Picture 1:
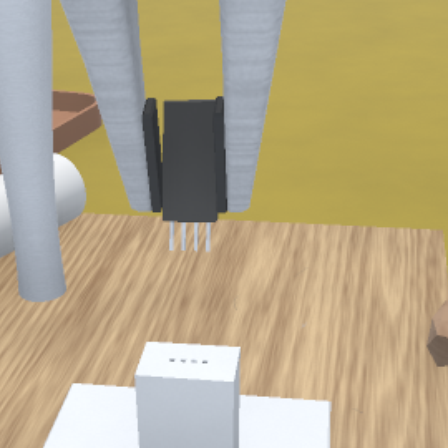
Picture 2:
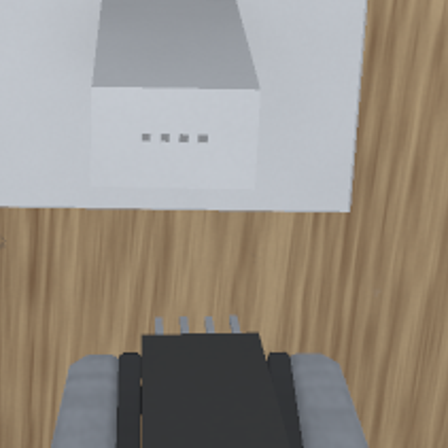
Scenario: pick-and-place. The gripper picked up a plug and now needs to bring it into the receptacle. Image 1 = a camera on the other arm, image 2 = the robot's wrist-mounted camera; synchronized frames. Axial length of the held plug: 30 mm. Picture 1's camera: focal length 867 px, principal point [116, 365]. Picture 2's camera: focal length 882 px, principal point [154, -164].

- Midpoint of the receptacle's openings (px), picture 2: [174, 138]
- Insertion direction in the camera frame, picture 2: [-0.02, -0.21, 0.98]
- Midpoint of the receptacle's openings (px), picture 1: [188, 360]
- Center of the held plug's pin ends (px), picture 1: [189, 250]
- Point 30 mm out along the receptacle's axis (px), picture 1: [185, 241]
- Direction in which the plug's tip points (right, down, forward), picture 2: [-0.02, 0.06, 1.00]

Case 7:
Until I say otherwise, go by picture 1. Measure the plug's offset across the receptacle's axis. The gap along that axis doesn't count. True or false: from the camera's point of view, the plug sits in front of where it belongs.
True

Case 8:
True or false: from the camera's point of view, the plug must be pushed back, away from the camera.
True

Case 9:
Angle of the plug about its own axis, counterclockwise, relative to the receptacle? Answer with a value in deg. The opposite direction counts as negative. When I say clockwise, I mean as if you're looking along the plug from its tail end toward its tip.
2

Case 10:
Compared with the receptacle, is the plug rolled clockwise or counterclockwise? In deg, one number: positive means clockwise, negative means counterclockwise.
-2
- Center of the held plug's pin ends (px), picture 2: [196, 320]
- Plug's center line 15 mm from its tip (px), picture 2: [207, 405]

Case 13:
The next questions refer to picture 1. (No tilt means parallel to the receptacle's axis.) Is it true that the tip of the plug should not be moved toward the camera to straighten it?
Yes

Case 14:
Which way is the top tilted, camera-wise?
Away from the camera.
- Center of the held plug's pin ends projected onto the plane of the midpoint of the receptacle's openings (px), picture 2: [182, 158]
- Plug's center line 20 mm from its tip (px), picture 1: [191, 152]
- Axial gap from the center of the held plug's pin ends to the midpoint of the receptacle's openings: 29 mm

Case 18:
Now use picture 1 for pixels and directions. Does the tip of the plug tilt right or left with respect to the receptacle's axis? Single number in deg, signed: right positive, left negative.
-2

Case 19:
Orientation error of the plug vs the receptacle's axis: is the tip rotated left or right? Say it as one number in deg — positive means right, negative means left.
-2
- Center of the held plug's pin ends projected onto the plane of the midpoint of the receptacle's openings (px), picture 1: [191, 368]
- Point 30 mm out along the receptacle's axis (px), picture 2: [185, 300]

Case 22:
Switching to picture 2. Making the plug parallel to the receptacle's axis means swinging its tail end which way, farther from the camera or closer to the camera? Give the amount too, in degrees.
15° farther

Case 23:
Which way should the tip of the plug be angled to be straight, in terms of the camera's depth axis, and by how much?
Toward the camera, 15°
